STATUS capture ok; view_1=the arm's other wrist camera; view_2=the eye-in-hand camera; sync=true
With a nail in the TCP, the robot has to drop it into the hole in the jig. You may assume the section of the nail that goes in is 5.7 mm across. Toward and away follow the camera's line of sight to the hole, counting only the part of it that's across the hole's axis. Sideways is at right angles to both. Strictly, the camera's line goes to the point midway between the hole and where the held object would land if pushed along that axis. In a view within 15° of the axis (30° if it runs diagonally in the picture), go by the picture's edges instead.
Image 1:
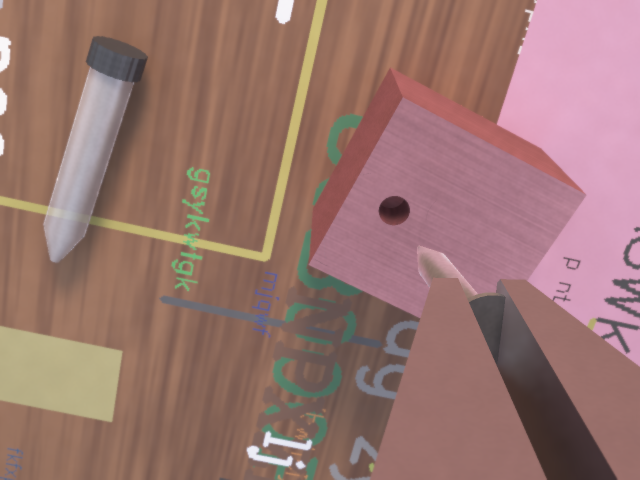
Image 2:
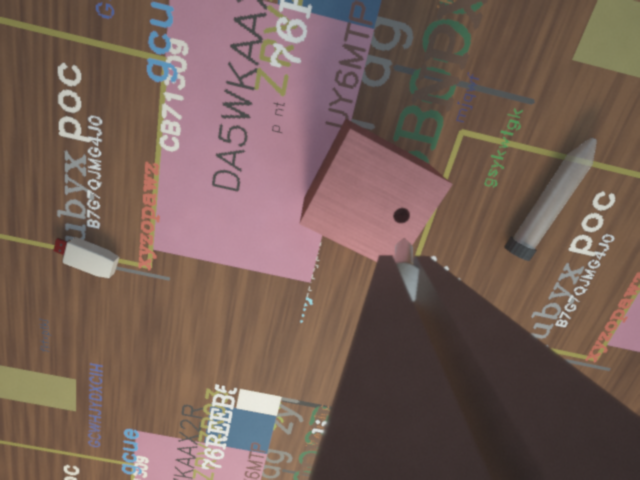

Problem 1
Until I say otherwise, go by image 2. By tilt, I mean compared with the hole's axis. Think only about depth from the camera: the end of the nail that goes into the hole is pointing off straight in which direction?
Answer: Away from the camera
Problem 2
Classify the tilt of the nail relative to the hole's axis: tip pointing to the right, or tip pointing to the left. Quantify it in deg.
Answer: 10 degrees right
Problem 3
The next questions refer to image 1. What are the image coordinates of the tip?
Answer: (419, 247)
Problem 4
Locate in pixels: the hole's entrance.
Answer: (394, 210)
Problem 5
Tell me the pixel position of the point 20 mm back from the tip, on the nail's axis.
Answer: (455, 294)
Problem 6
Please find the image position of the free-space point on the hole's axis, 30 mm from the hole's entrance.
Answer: (406, 267)
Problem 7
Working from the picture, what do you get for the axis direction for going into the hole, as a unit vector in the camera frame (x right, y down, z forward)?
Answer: [0.02, -0.38, 0.93]
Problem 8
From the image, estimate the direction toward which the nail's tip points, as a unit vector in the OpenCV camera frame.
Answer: [-0.18, -0.38, 0.91]
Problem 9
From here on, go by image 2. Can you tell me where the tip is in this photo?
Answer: (404, 238)
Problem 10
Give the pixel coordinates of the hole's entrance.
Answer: (401, 215)
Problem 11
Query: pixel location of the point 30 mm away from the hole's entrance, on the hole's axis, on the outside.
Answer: (417, 245)
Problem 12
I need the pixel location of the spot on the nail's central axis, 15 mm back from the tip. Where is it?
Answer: (403, 256)
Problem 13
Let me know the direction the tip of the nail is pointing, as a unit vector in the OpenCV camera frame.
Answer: [0.21, -0.36, 0.91]
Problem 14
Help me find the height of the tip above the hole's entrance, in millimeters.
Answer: 22.5
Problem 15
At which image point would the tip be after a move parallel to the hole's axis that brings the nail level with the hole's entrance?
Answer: (394, 217)
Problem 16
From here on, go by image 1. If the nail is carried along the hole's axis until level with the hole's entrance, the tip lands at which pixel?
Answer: (408, 207)
